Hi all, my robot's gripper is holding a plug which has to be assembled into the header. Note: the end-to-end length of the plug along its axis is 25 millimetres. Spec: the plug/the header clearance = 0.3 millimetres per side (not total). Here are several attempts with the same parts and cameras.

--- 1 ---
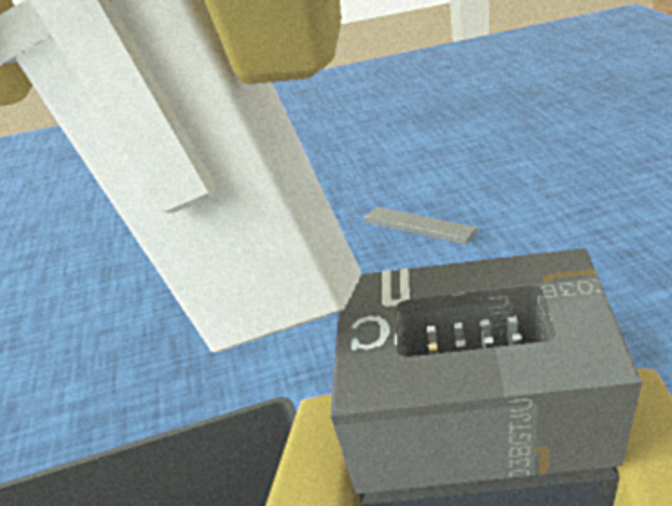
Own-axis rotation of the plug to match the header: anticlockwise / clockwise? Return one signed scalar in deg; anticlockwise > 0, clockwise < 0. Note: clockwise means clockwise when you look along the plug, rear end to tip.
6.5
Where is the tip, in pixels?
[289, 313]
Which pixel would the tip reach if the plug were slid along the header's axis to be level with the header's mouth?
[296, 336]

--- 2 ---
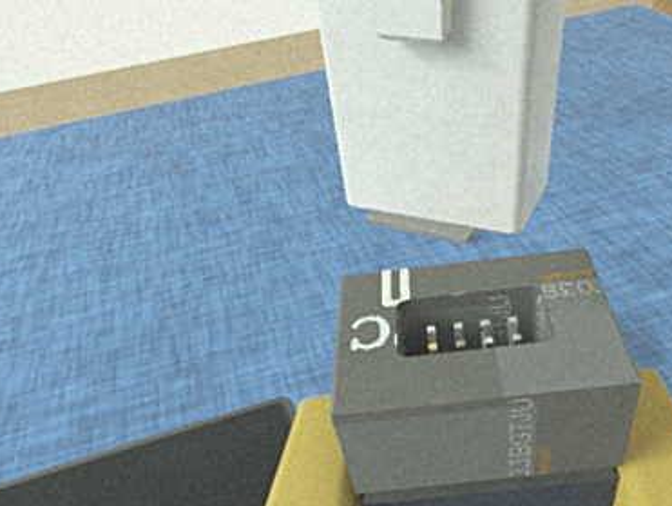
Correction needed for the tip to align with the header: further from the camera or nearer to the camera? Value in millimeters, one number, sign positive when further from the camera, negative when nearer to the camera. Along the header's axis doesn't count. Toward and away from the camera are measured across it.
1
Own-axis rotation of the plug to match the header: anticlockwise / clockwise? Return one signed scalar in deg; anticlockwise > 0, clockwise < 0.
25.2
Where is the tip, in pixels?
[447, 196]
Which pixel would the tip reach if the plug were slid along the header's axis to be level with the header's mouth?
[458, 327]

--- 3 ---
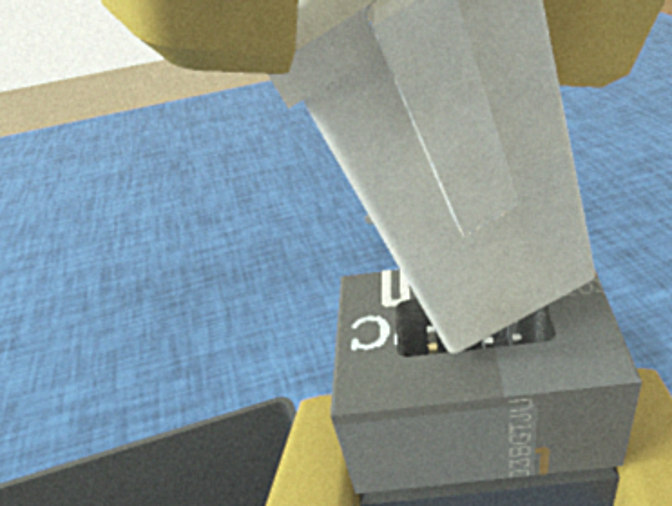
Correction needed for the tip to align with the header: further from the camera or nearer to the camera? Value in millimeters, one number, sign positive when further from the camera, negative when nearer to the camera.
1
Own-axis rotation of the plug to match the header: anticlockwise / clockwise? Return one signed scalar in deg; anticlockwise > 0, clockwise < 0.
-13.9
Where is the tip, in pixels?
[506, 289]
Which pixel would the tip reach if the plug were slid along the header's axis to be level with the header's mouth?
[506, 323]

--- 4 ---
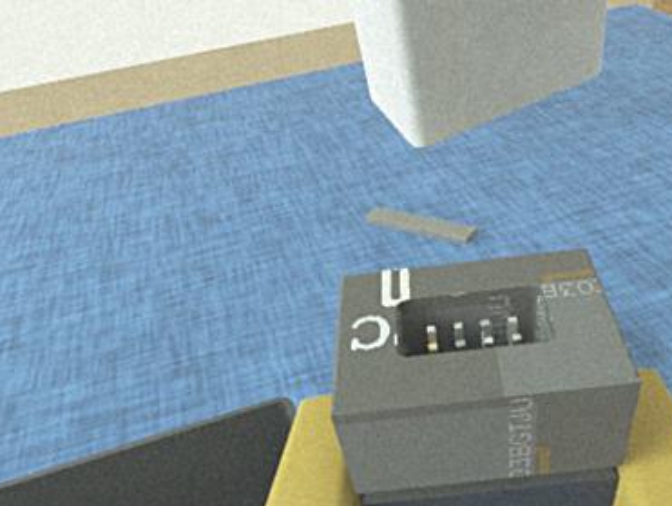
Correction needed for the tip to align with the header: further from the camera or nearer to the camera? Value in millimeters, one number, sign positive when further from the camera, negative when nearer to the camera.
1
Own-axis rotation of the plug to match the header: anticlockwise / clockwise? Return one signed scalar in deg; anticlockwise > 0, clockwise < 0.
-21.8
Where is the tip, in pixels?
[483, 88]
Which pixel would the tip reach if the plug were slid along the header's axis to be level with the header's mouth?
[491, 324]

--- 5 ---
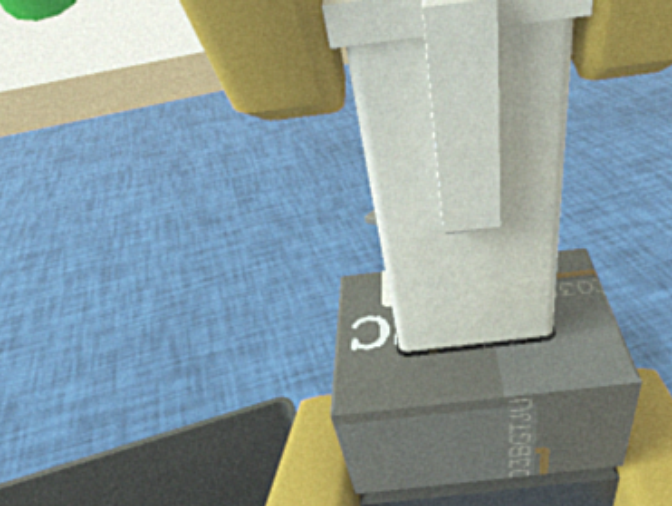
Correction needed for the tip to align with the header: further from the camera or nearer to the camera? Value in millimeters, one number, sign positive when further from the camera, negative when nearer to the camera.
0
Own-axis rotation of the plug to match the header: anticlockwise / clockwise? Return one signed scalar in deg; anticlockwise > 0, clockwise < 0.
0.0
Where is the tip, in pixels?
[472, 318]
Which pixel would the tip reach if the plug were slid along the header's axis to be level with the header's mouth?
[472, 319]

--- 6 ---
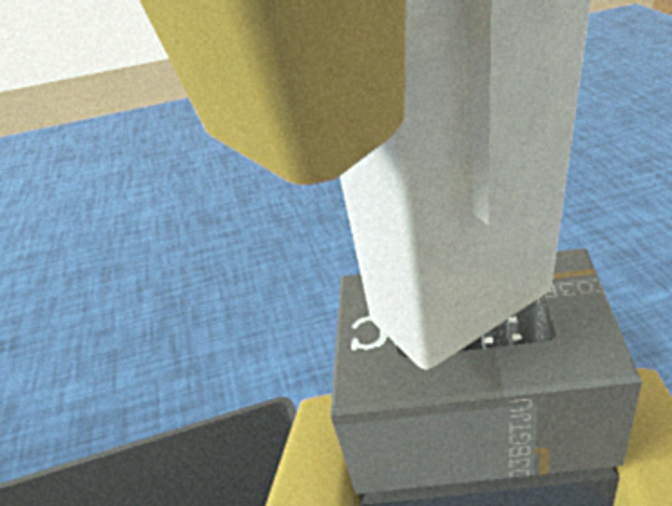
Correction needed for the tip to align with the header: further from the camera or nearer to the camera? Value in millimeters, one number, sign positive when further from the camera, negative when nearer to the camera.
4
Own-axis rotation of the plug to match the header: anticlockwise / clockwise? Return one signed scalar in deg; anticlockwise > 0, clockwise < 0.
-34.0
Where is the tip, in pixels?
[461, 303]
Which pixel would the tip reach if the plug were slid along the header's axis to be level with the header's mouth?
[465, 347]

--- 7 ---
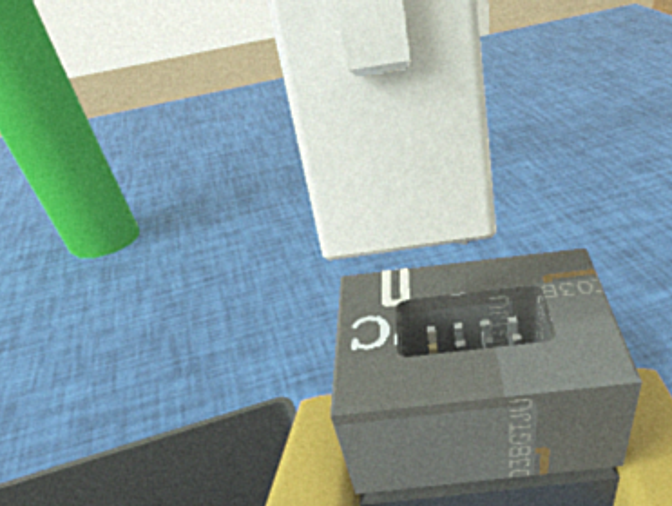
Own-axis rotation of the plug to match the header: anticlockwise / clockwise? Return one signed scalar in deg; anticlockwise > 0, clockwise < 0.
1.9
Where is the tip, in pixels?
[411, 240]
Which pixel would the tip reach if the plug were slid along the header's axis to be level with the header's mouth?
[422, 323]

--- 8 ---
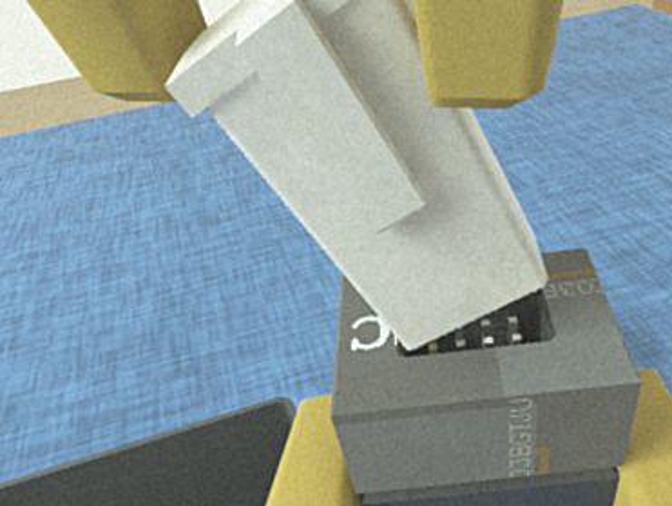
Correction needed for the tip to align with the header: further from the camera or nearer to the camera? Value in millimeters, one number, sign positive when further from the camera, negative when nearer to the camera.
0
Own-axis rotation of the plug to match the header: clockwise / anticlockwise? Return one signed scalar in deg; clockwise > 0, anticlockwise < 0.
-0.3
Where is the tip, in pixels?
[471, 293]
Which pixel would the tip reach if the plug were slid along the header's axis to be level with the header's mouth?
[472, 319]
